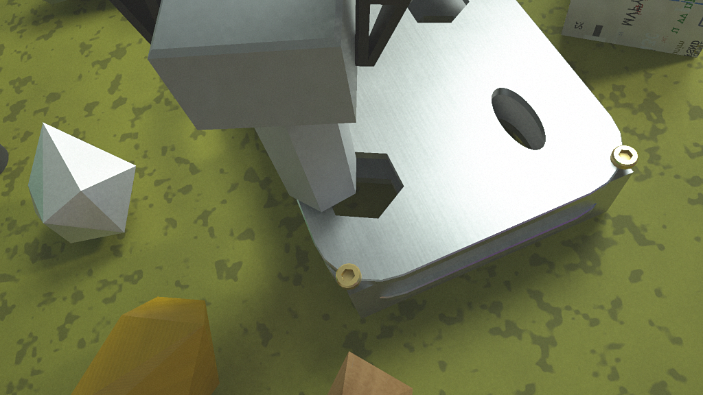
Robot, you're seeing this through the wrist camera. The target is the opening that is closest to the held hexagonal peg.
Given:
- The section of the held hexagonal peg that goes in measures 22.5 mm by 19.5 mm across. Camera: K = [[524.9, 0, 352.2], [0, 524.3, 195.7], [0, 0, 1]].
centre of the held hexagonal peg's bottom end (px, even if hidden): (323, 178)
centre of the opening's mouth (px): (361, 183)
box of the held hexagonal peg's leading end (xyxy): [294, 151, 353, 207]
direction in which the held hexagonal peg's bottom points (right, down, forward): [0.12, 0.43, 0.90]
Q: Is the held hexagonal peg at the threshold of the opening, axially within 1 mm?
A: yes
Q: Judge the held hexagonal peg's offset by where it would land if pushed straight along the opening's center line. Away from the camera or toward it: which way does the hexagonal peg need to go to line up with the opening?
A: toward
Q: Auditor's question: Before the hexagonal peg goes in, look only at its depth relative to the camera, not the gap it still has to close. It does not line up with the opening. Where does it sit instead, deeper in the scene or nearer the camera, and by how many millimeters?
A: Deeper in the scene, 5.4 mm
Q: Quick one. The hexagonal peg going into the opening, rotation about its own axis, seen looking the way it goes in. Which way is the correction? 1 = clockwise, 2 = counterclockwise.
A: 2
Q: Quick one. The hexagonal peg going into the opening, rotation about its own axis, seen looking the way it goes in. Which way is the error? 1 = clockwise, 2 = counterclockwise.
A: 1
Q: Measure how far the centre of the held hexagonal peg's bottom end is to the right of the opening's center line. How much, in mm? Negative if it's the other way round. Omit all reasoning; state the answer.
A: -10.2
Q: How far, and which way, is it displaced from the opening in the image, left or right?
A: 10.2 mm left
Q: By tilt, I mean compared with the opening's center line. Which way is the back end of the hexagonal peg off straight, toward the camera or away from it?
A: Toward the camera, by 2°.
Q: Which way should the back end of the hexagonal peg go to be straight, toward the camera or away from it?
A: Away from the camera, by 2°.
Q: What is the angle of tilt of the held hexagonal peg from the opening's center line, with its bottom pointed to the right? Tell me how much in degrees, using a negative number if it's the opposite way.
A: -1
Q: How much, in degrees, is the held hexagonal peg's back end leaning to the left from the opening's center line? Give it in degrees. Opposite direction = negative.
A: -1
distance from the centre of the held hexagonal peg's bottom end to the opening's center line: 11.5 mm
